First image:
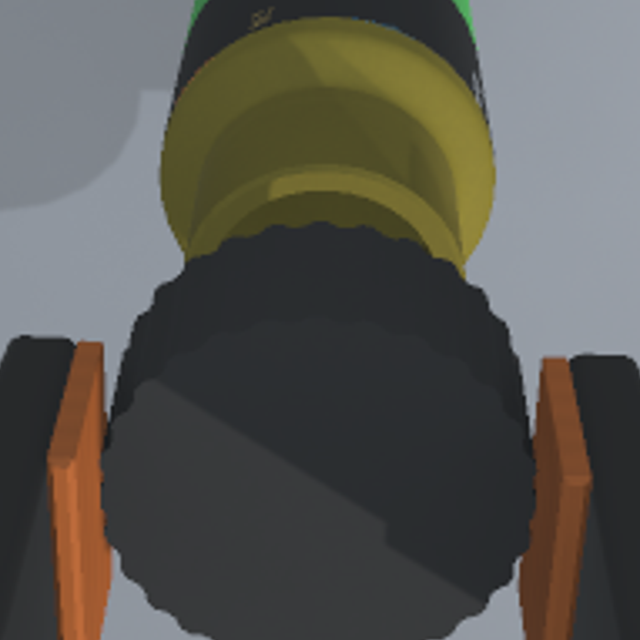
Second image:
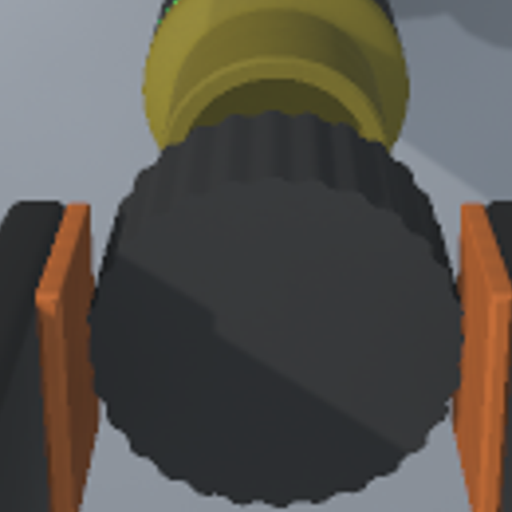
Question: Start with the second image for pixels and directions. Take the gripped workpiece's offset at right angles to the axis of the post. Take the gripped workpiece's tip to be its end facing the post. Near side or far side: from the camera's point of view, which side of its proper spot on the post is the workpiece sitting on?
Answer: Far side
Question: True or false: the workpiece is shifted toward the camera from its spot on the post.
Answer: False
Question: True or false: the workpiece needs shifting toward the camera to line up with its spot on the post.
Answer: True
